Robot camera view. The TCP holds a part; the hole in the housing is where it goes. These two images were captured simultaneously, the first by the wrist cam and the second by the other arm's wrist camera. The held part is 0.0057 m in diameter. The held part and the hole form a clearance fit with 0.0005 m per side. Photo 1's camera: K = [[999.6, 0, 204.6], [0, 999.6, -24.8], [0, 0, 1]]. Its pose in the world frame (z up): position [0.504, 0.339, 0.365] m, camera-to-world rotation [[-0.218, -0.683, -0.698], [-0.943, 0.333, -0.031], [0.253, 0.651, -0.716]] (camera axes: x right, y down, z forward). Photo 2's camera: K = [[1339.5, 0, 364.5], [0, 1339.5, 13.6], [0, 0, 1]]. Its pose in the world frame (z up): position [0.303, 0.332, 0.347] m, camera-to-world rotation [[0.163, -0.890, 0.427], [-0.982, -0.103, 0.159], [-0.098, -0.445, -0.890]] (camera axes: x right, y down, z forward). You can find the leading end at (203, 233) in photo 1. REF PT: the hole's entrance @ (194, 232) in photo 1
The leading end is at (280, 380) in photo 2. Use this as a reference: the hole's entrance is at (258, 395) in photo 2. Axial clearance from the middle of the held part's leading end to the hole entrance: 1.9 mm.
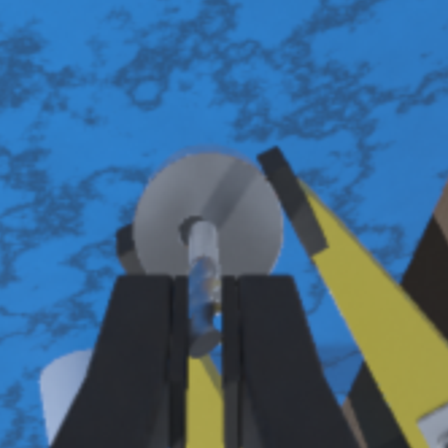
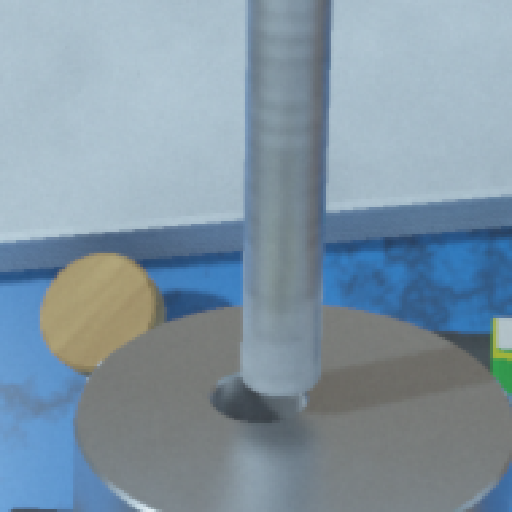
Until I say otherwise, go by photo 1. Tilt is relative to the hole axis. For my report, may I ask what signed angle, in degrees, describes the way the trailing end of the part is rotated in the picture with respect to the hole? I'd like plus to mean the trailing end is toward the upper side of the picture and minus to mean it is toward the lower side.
-3°
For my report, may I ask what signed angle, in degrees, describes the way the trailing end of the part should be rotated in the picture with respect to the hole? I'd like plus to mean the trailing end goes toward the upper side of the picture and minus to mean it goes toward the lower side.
+3°
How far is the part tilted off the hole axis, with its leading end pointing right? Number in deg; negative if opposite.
0
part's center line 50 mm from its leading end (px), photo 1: (204, 299)
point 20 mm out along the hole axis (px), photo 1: (193, 248)
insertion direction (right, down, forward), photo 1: [0.00, 0.09, 1.00]
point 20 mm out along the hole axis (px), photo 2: (270, 140)
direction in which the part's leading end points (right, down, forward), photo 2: [-0.04, 0.95, 0.30]
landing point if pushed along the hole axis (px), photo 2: (279, 403)
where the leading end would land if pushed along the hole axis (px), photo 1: (203, 232)
